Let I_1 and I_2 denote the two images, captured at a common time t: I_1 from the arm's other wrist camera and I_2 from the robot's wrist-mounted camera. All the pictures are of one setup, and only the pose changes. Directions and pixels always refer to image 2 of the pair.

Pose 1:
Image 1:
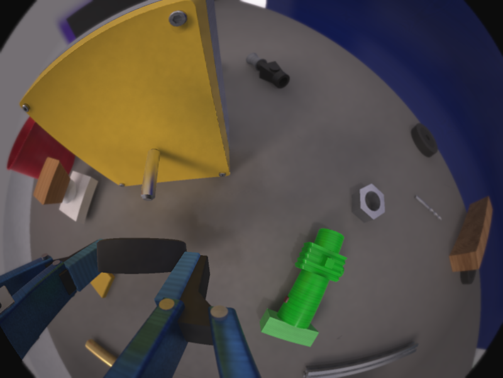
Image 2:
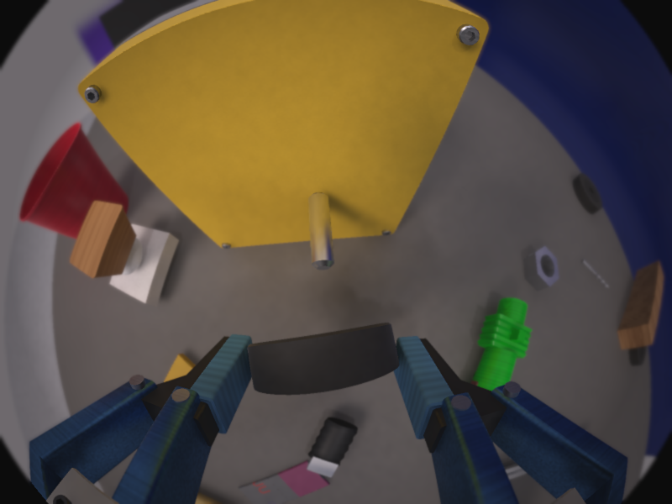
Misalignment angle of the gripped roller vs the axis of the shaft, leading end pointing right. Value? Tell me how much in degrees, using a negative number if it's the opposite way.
-5.2
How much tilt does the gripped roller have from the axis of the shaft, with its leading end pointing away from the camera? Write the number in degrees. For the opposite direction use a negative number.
1.2
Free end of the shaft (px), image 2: [323, 268]
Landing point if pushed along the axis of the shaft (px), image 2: [314, 269]
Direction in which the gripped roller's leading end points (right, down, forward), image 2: [-0.18, -0.92, 0.35]

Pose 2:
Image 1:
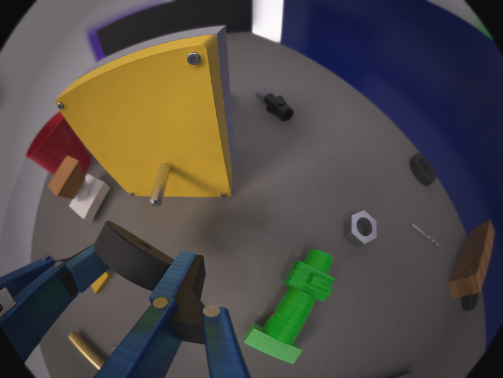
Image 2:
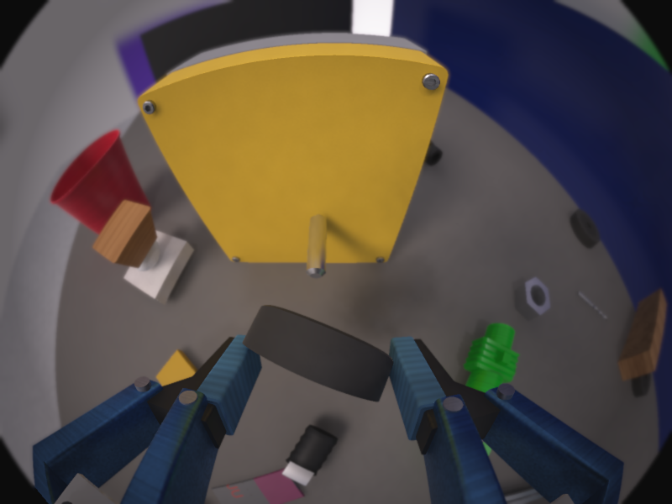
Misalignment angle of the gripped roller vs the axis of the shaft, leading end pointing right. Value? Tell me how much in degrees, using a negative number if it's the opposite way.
22.3
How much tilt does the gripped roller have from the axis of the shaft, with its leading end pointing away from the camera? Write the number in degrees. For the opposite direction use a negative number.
-2.9
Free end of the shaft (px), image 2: [315, 275]
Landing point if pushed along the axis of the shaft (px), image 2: [327, 267]
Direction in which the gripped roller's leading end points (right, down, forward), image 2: [0.38, -0.81, 0.45]

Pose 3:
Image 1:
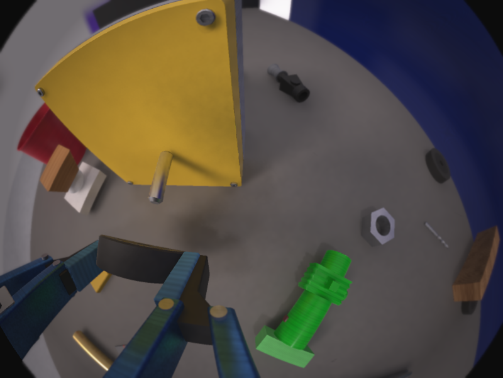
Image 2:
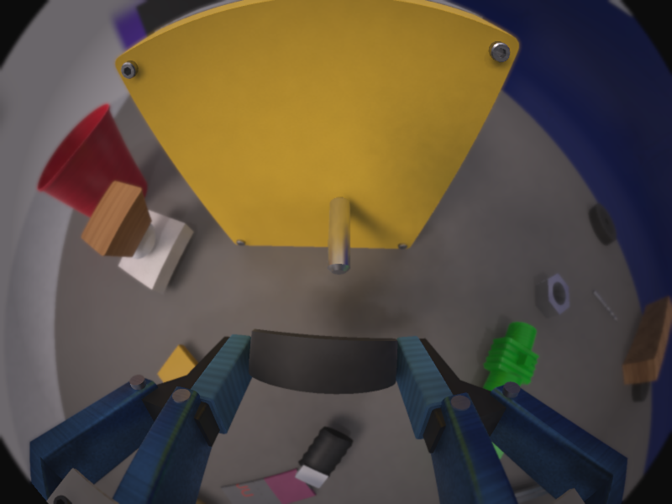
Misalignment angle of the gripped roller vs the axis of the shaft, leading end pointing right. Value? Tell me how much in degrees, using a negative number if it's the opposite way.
1.9
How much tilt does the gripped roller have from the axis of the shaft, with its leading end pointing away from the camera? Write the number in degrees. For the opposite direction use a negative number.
-3.0
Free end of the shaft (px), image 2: [338, 272]
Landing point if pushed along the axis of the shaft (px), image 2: [327, 274]
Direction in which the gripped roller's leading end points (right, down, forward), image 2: [0.06, -0.93, 0.35]

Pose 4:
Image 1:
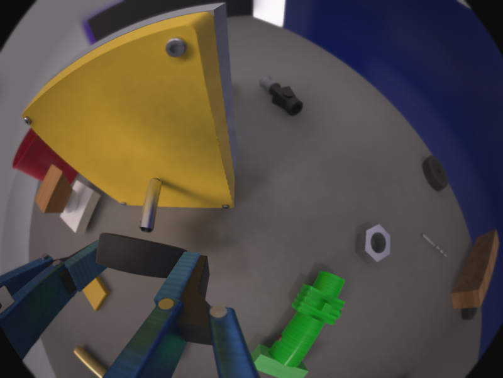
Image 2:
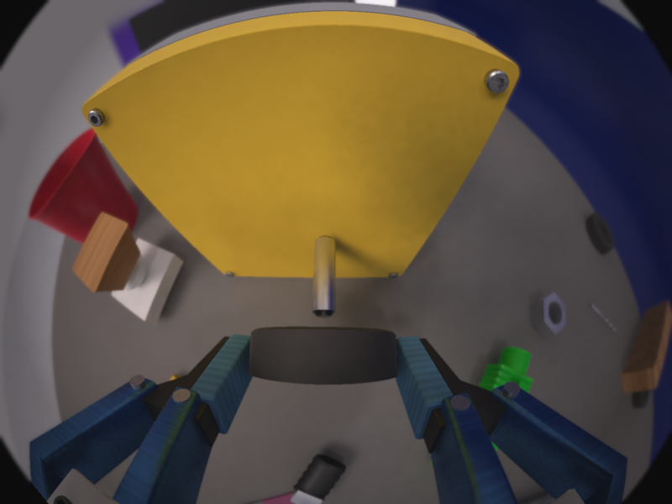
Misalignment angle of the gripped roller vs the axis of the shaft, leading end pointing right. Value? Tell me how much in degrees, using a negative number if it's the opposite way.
0.0
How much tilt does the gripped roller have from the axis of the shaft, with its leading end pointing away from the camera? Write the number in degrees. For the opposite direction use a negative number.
0.0
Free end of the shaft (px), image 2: [323, 316]
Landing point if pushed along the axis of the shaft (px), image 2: [323, 316]
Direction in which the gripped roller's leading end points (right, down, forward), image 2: [0.00, -0.90, 0.43]

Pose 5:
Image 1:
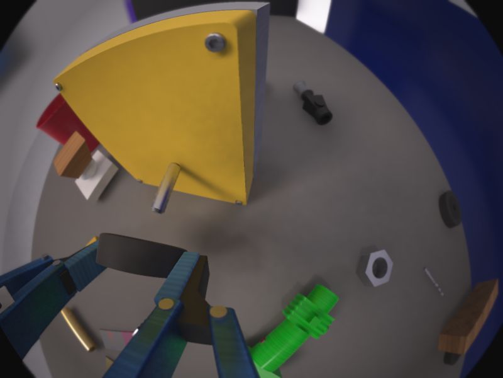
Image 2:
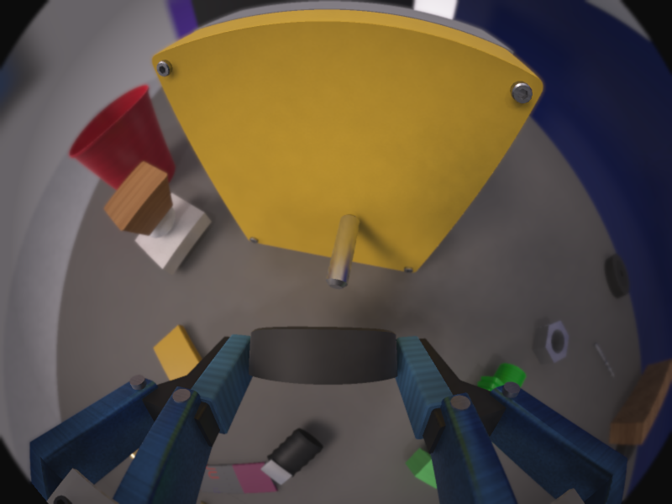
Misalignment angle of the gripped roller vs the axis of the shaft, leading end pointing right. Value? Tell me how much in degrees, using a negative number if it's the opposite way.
-11.8
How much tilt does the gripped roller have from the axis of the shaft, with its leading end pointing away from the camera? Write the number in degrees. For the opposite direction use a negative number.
1.4
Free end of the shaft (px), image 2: [335, 286]
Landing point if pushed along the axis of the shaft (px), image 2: [334, 285]
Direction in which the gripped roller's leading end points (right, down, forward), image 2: [0.00, -0.90, 0.43]
